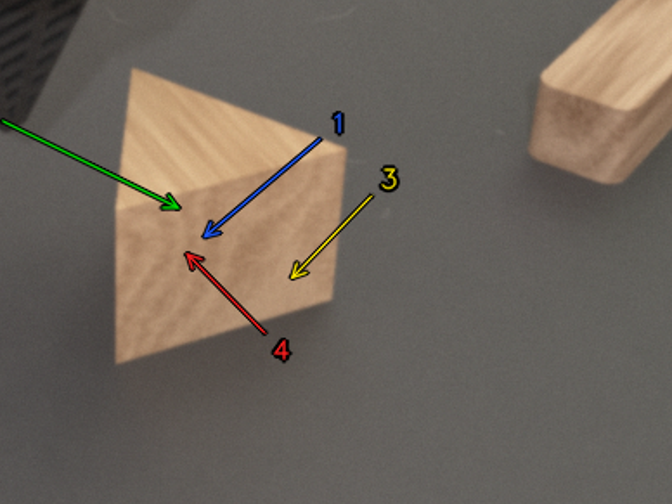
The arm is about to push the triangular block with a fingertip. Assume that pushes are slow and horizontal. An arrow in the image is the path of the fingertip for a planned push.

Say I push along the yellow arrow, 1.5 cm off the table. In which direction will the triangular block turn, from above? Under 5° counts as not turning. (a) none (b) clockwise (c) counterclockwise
b
